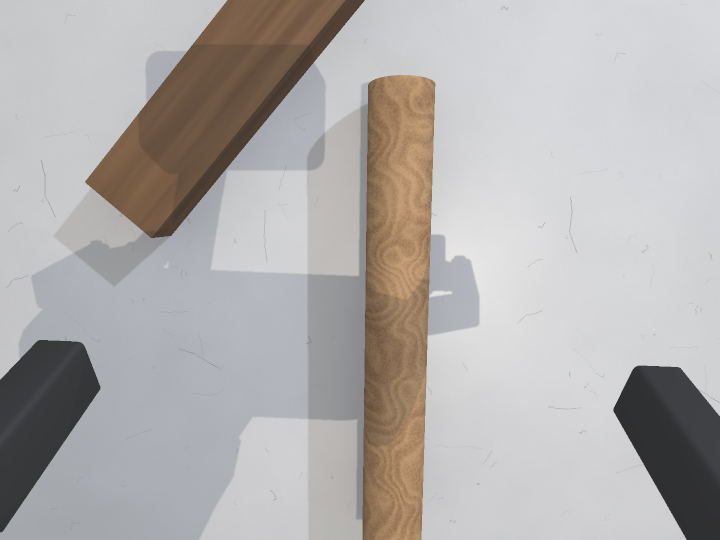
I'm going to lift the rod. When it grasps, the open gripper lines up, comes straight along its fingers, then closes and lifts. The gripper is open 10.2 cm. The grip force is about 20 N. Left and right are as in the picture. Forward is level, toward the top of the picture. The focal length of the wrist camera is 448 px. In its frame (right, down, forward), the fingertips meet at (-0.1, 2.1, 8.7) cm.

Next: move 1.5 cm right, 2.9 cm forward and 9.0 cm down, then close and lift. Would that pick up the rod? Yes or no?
No

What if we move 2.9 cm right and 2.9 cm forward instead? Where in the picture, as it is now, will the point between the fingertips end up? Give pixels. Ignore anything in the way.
(512, 226)

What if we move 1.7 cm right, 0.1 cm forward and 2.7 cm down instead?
(425, 336)

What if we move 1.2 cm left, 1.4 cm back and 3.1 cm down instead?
(315, 386)

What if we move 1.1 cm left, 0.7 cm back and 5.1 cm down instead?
(322, 338)
